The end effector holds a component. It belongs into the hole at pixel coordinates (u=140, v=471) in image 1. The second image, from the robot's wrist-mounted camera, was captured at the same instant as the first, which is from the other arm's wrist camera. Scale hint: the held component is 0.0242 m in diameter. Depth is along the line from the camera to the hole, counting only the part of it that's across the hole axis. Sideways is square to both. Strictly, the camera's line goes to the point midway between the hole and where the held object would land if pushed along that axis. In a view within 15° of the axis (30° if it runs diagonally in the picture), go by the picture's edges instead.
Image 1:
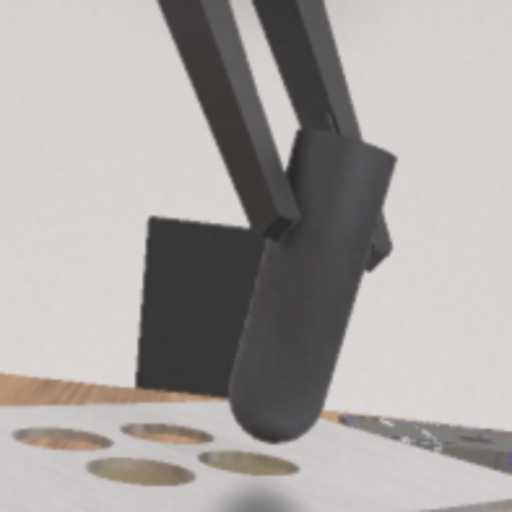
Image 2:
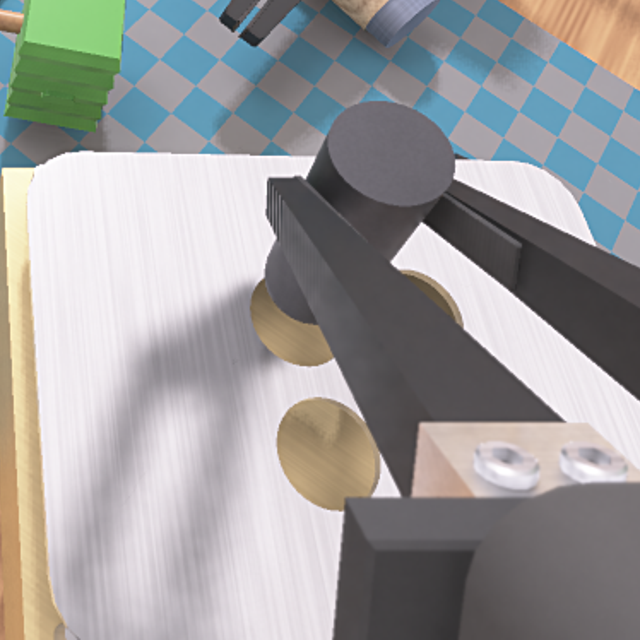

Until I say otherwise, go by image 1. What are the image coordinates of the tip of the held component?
(263, 441)
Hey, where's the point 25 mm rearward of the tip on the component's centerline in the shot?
(291, 341)
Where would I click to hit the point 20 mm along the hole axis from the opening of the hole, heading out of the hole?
(147, 384)
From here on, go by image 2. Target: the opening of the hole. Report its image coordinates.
(416, 315)
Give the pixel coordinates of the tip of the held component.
(302, 294)
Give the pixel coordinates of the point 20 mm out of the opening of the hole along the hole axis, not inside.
(458, 288)
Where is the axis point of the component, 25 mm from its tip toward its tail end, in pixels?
(328, 252)
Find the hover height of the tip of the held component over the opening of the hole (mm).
6.4 mm
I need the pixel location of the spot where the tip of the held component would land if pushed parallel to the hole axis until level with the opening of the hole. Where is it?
(292, 303)
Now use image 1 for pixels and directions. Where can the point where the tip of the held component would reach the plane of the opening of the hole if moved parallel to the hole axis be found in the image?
(260, 466)
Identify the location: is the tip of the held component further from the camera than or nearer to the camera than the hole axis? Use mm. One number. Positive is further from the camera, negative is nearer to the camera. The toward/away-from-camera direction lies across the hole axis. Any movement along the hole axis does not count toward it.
20.0
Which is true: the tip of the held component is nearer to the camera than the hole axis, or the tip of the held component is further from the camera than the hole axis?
Further
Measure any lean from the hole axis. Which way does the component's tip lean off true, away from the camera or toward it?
Toward
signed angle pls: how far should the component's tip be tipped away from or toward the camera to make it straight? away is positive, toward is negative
+4°
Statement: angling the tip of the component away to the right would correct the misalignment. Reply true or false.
true
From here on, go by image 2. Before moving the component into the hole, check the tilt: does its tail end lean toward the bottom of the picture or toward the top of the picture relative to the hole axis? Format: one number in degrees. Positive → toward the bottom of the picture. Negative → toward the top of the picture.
-7
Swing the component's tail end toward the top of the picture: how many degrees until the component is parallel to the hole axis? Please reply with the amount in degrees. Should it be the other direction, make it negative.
-7
